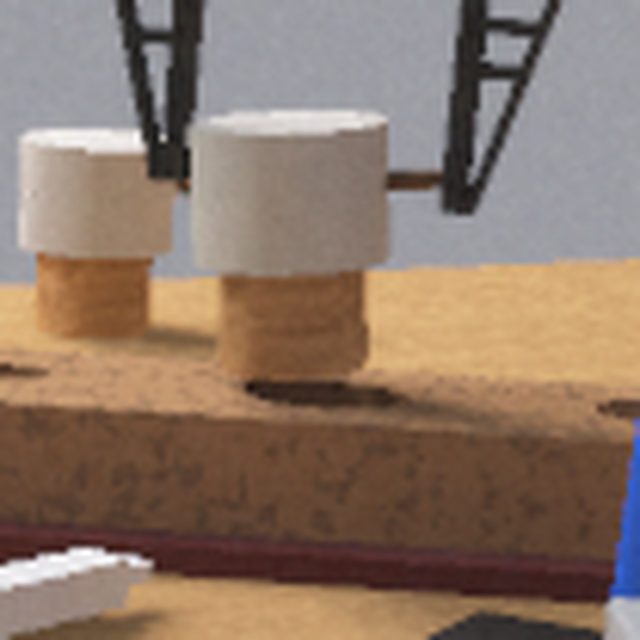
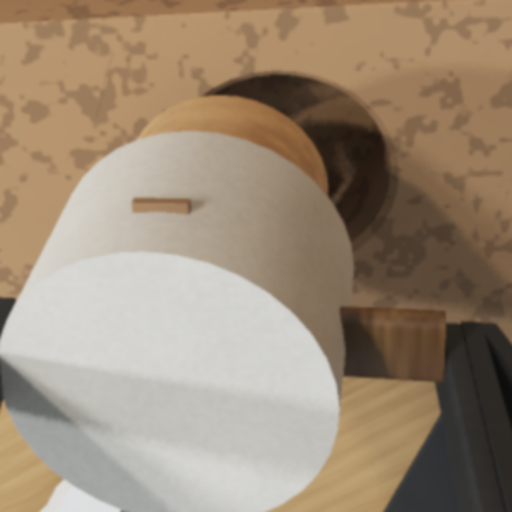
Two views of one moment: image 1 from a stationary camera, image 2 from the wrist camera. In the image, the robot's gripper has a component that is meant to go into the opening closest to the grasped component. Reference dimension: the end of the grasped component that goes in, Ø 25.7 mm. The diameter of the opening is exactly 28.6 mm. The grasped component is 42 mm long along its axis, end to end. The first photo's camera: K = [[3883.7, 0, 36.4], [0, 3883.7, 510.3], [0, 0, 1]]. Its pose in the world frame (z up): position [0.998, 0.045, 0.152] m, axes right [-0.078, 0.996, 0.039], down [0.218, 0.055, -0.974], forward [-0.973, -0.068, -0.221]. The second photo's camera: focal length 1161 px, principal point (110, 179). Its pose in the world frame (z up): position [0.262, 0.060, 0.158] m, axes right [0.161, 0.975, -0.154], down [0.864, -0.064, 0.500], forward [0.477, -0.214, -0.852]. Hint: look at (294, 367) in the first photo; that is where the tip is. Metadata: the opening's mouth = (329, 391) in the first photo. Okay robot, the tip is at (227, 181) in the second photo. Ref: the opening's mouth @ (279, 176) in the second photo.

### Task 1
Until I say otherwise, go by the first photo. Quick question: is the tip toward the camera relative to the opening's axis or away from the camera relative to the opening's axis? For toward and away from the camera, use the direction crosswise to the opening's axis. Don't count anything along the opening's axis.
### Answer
Away

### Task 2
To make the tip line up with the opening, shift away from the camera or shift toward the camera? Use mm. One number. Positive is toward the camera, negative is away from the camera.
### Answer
1.8

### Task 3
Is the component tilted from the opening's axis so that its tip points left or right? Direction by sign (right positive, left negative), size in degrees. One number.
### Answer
5

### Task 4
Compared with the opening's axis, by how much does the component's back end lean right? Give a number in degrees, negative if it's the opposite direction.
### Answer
-5

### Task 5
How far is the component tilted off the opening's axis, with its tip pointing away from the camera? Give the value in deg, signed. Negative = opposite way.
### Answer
0
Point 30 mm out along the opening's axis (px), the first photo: (339, 219)
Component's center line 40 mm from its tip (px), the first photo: (288, 136)
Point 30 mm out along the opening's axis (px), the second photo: (270, 314)
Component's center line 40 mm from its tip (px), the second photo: (167, 381)
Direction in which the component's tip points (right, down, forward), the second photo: [0.23, -0.50, 0.84]
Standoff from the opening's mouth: 3.5 mm
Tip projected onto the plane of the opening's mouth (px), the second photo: (229, 167)
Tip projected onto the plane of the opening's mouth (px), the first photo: (293, 387)

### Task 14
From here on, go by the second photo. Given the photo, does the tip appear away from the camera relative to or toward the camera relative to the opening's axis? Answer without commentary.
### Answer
Toward
